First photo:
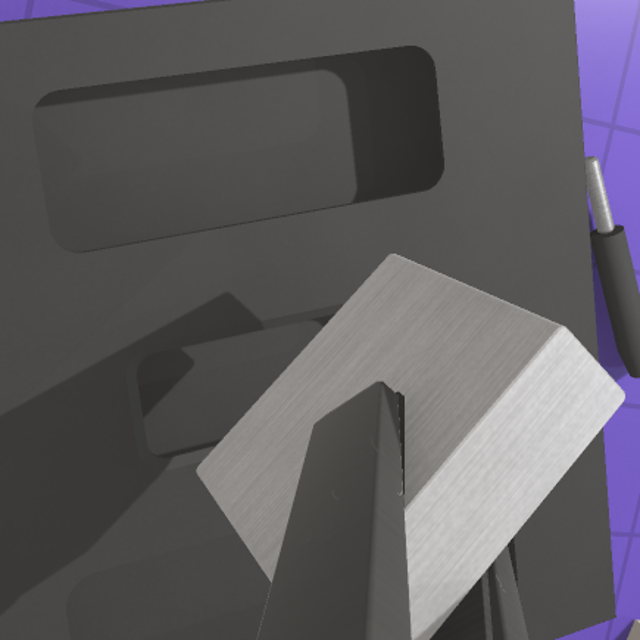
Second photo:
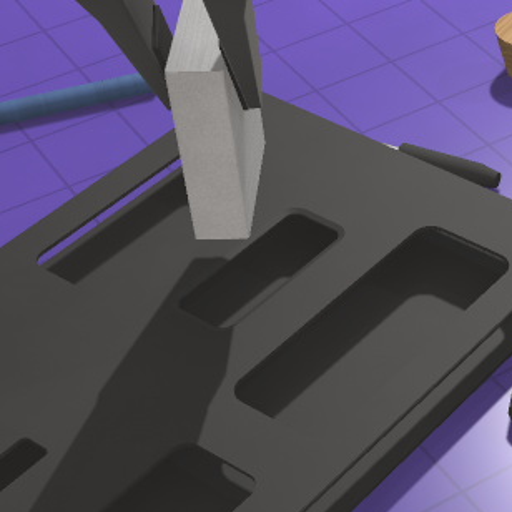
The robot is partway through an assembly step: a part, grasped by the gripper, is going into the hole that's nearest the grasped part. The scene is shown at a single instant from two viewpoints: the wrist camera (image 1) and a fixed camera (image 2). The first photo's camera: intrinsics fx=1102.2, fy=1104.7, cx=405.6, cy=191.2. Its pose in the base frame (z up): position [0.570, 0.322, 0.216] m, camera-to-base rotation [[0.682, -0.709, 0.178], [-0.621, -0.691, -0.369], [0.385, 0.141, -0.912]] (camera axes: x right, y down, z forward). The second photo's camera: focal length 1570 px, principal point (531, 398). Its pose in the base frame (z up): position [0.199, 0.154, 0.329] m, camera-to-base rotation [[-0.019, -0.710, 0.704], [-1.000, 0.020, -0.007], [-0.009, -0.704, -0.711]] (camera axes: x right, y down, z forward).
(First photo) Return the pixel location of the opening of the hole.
(283, 378)
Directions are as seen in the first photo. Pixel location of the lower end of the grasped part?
(325, 385)
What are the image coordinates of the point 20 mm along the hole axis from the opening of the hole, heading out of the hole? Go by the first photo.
(315, 412)
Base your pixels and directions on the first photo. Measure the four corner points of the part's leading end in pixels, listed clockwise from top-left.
(392, 250), (446, 307), (256, 524), (193, 470)
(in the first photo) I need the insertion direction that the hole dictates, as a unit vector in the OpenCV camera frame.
[-0.38, -0.14, 0.91]
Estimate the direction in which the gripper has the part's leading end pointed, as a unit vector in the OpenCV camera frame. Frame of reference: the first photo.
[-0.41, -0.12, 0.90]
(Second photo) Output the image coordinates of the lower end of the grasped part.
(231, 188)
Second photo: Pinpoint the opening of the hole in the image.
(259, 266)
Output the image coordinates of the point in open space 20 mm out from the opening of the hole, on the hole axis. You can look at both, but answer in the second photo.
(250, 214)
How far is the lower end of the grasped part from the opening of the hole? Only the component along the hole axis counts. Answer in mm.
26.4 mm
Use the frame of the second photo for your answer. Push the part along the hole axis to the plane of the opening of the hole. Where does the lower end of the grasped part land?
(244, 257)
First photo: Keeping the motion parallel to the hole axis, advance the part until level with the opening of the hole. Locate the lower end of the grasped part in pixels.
(281, 344)
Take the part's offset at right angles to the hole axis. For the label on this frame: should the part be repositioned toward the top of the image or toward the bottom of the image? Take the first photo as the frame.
Bottom
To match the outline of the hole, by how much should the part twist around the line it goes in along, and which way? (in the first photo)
Clockwise, 37°.
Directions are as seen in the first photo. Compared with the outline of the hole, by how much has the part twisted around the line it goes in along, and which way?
Anticlockwise, 37°.
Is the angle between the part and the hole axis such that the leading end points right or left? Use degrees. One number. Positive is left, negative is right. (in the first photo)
2
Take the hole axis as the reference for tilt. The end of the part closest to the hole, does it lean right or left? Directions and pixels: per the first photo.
It leans left.
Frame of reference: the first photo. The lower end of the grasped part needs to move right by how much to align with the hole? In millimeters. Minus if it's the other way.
0.3
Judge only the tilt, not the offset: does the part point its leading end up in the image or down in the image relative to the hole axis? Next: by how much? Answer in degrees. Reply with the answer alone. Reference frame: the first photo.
1° down
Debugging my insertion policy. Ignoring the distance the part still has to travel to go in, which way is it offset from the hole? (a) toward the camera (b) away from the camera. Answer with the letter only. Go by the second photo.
b
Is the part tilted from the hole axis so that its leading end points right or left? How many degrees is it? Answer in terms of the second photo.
1° left
